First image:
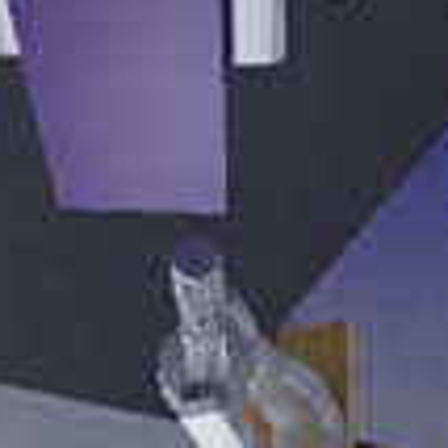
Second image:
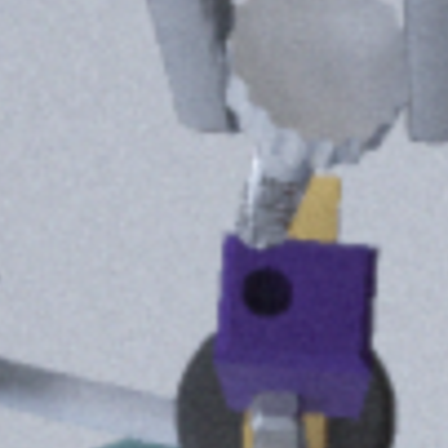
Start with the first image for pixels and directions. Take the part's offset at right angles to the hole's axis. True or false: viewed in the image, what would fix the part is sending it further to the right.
False
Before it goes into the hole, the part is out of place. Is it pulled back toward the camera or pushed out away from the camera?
Pulled back
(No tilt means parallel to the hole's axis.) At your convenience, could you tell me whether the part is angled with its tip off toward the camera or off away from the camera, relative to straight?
Toward
